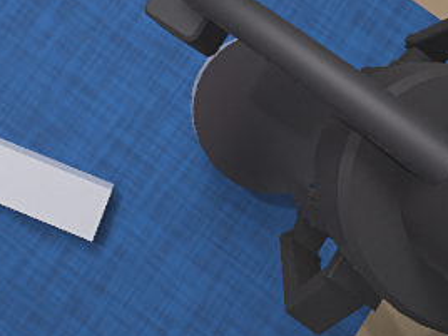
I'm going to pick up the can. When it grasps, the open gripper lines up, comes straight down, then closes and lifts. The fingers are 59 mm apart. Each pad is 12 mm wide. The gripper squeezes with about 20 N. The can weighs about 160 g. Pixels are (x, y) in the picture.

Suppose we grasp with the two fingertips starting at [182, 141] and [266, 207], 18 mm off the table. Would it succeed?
No
